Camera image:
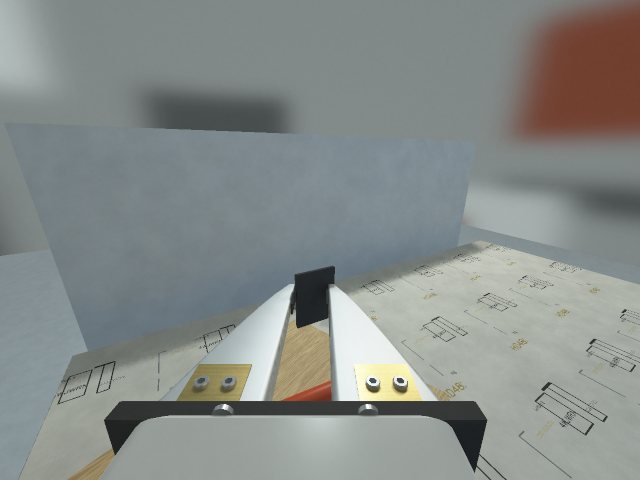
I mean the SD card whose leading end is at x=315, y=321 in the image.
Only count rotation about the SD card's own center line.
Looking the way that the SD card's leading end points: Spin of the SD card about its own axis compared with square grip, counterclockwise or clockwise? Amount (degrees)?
counterclockwise, 31 degrees

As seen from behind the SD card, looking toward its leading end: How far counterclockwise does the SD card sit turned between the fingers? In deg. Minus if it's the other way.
31

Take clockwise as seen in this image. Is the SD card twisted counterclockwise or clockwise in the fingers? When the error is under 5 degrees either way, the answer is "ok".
counterclockwise
